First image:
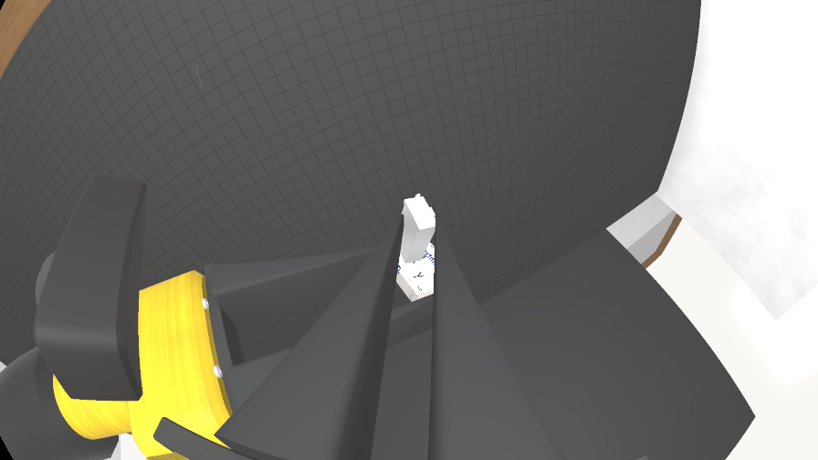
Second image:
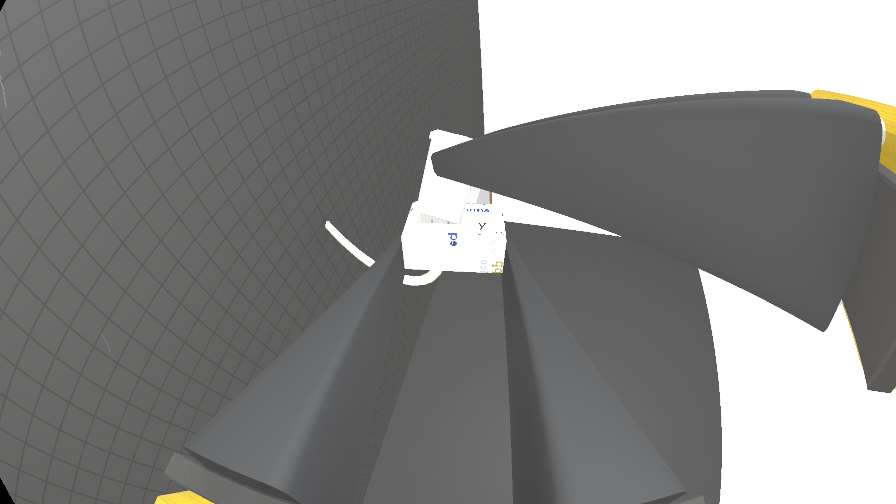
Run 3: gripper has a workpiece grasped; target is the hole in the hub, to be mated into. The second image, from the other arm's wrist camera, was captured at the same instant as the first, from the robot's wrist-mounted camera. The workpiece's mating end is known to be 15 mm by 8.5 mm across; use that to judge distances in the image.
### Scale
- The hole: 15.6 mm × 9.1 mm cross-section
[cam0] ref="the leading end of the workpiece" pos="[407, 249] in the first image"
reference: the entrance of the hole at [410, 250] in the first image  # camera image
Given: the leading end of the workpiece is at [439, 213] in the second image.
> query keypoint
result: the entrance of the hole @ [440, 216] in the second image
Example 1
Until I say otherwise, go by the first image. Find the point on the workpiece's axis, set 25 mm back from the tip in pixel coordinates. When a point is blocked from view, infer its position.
[420, 216]
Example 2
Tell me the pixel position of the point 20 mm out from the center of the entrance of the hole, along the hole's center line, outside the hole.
[409, 221]
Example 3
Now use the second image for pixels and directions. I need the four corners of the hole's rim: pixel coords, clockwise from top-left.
[420, 209], [462, 211], [461, 224], [416, 222]
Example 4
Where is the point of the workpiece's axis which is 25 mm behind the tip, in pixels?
[456, 144]
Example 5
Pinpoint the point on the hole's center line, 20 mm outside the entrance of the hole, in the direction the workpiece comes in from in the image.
[439, 164]
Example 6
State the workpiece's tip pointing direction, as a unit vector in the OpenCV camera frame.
[-0.24, 0.86, 0.45]
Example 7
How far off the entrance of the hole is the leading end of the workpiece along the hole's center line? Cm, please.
0.22 cm
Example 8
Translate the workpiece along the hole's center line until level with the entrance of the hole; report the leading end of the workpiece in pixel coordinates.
[439, 219]
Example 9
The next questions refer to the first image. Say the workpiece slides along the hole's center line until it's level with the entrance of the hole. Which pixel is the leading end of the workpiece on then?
[407, 252]
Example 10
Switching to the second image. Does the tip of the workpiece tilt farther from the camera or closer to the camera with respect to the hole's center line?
closer
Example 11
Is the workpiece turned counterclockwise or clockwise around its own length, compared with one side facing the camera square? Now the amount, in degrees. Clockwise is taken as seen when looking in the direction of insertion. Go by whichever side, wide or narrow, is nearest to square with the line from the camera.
clockwise, 9°
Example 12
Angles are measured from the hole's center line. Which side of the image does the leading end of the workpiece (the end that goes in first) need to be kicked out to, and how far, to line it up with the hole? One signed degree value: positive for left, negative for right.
-13°
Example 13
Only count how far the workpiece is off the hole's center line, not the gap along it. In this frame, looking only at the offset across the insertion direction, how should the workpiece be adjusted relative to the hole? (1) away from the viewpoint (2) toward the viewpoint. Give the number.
1
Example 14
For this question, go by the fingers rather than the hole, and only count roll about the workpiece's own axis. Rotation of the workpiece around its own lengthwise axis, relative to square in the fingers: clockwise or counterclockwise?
counterclockwise
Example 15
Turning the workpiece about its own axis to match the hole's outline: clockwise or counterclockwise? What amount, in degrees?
counterclockwise, 9°
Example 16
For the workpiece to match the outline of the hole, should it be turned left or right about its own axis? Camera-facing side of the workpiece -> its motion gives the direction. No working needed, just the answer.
right
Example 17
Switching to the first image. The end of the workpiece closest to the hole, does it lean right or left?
It leans left.
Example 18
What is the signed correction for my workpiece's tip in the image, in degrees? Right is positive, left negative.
14°
